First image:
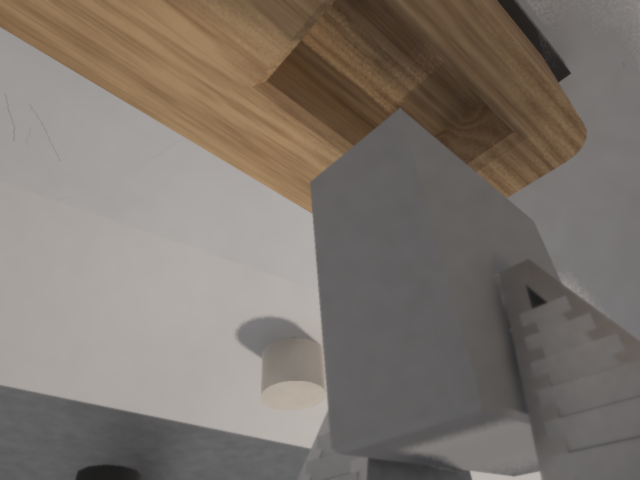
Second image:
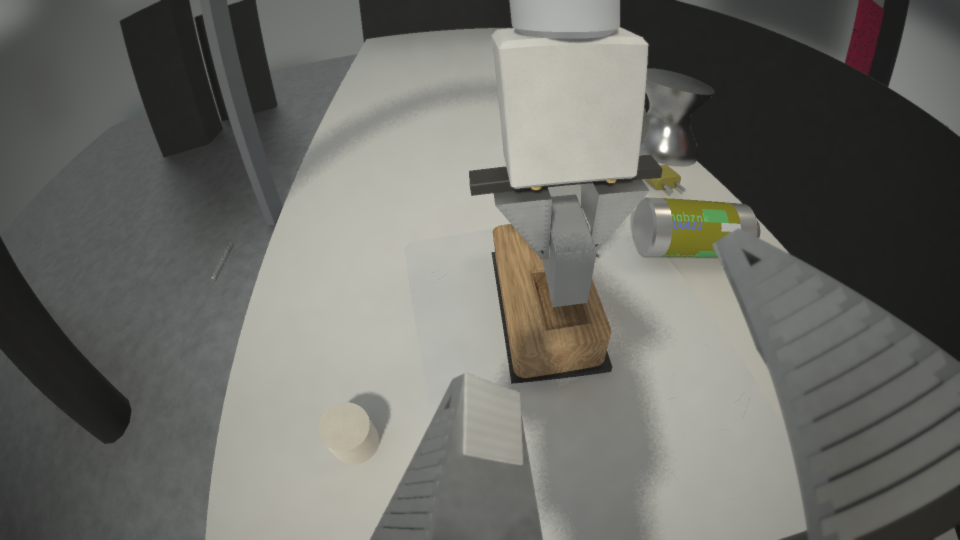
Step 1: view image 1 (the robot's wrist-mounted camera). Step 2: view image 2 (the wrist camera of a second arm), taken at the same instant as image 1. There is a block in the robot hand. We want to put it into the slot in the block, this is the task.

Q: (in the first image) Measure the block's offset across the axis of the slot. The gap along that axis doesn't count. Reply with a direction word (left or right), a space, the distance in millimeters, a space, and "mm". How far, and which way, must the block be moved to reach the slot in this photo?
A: left 3 mm
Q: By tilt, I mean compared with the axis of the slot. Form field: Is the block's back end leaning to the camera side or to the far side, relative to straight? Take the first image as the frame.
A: The back end leans 5° to the far side.
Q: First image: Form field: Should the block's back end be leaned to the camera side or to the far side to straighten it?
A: The back end should be leaned 5° to the camera side.
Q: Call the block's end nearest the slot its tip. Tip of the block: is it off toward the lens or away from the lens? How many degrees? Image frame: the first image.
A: Toward the lens, 5°
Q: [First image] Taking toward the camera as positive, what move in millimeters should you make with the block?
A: 5 mm
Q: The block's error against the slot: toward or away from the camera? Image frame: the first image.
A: Away
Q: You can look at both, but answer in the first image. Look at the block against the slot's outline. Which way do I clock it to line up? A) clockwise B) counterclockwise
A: B
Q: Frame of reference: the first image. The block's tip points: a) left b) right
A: a
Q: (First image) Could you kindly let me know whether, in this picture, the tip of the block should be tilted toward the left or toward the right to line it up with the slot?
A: The tip should be tilted toward the right.
